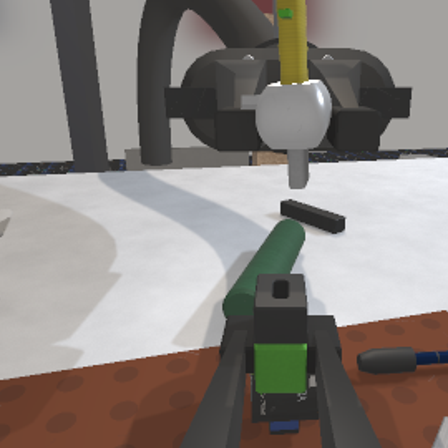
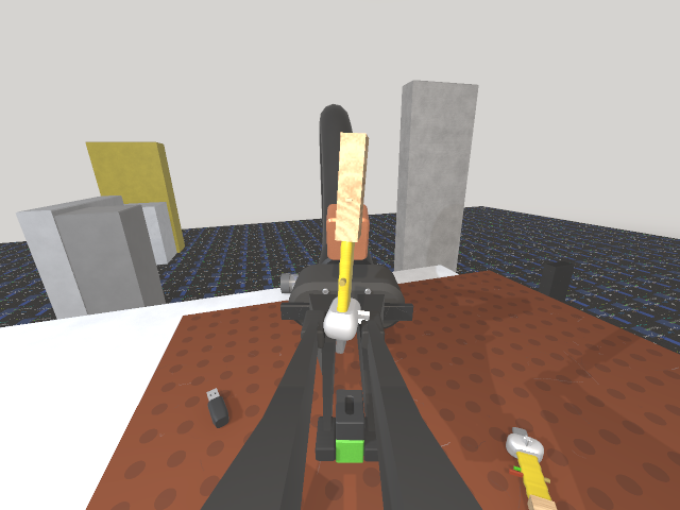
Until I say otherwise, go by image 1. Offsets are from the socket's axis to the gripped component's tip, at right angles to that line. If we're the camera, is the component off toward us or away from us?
toward us

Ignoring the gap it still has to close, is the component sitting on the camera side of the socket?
Yes

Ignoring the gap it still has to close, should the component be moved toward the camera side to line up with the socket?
No

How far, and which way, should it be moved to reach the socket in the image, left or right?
3.9 mm left

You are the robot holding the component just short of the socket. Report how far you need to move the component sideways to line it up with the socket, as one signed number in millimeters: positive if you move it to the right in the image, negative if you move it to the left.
-3.9 mm

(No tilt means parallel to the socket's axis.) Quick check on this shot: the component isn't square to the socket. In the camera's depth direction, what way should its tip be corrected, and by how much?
Toward the camera, 2°

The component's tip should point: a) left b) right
a

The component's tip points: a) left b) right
b
